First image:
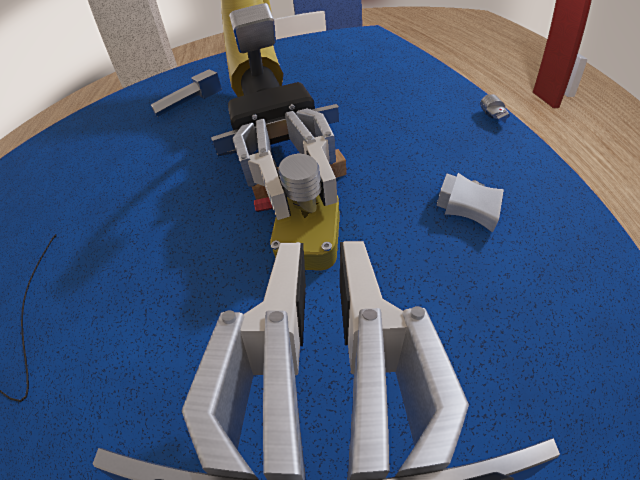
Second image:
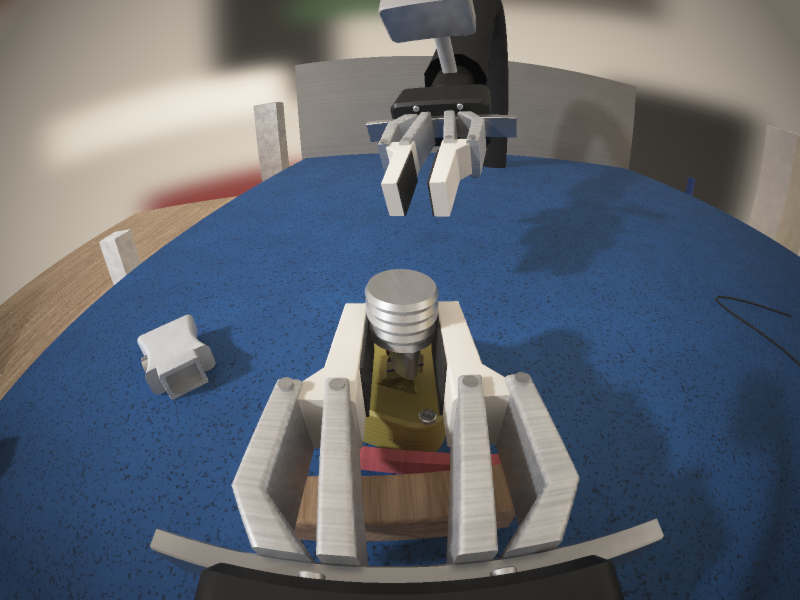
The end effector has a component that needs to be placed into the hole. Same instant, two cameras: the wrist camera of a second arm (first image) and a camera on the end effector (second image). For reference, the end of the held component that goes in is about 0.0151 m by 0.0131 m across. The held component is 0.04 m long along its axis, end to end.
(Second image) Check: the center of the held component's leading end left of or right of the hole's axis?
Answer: right

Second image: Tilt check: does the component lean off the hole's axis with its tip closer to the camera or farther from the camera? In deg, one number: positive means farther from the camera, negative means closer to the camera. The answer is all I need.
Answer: -1

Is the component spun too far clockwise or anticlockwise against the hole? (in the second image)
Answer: anticlockwise

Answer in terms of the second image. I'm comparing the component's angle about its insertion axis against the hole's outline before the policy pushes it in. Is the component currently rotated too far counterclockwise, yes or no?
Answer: Yes.

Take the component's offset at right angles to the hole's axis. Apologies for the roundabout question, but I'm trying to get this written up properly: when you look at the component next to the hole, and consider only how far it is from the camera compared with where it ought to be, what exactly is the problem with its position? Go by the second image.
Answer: It's too far from the camera

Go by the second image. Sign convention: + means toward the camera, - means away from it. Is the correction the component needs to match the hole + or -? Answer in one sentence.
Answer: The correction is +.
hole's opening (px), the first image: (306, 207)
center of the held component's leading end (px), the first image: (305, 206)
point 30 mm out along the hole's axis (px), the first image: (301, 177)
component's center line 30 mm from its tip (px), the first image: (300, 177)
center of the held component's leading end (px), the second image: (402, 369)
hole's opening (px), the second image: (400, 380)
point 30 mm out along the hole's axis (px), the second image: (399, 321)
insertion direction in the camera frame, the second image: [0.02, 0.86, 0.51]
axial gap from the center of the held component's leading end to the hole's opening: 3.7 mm
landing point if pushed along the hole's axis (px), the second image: (402, 376)
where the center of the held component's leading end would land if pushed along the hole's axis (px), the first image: (306, 210)
